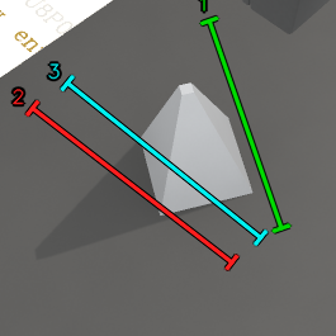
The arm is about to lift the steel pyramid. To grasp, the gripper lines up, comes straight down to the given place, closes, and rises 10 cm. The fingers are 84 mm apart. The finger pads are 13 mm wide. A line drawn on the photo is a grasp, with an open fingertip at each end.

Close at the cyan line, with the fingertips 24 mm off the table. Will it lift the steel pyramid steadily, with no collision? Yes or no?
No
